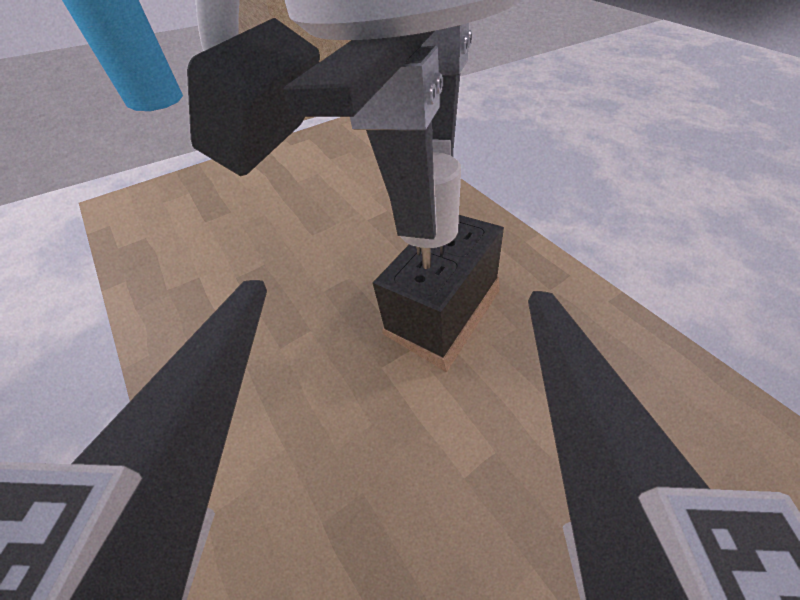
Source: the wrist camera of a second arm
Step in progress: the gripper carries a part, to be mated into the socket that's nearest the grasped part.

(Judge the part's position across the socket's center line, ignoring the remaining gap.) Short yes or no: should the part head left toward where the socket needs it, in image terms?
Yes
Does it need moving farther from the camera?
Yes.
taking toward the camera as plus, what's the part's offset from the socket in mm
+1.4 mm
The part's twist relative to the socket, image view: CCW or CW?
CCW
